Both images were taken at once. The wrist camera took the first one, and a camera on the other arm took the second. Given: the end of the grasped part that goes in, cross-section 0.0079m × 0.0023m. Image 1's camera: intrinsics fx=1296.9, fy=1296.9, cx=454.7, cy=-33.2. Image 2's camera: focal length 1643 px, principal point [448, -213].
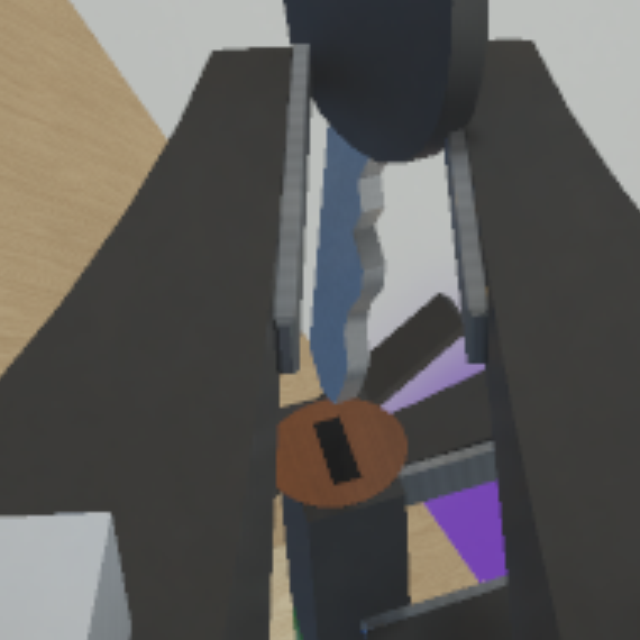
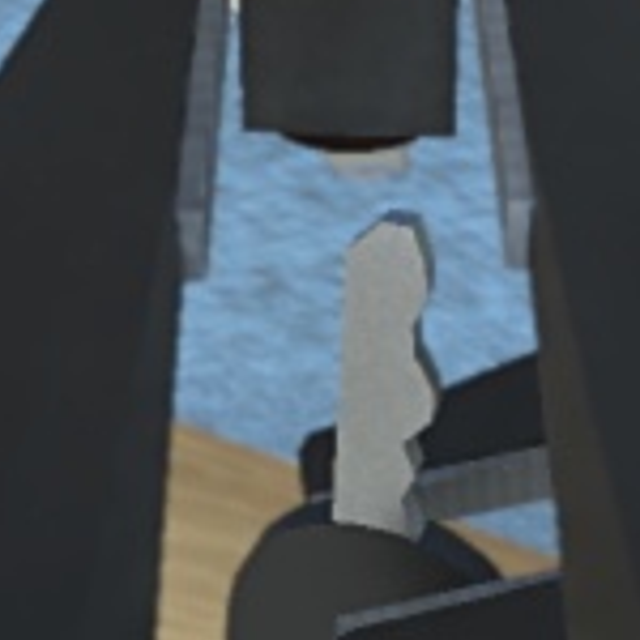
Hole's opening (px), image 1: [336, 450]
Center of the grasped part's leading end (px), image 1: [338, 393]
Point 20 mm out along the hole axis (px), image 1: [325, 288]
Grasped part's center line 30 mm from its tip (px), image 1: [366, 103]
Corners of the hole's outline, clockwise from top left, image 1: [312, 423], [339, 416], [362, 478], [333, 485]
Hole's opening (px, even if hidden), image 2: [353, 98]
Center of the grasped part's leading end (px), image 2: [401, 217]
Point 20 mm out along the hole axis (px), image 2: [354, 316]
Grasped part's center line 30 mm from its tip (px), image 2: [382, 554]
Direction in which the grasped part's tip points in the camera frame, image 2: [0.06, -0.97, -0.25]
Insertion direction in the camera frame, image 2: [0.02, -0.92, -0.38]
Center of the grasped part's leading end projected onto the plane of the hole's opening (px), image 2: [402, 98]
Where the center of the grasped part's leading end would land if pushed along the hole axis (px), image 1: [344, 477]
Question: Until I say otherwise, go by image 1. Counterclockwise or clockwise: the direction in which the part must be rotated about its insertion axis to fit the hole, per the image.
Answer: clockwise
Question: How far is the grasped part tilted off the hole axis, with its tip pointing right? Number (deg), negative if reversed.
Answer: -7.6
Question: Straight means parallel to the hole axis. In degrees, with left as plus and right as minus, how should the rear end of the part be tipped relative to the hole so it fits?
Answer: +7.6°
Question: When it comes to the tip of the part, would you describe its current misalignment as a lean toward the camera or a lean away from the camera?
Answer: Toward
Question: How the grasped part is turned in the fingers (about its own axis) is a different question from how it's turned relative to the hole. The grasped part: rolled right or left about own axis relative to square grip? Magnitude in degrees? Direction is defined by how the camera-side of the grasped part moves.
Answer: Right, 31.0°
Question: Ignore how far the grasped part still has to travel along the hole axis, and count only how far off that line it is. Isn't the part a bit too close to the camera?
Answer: Yes
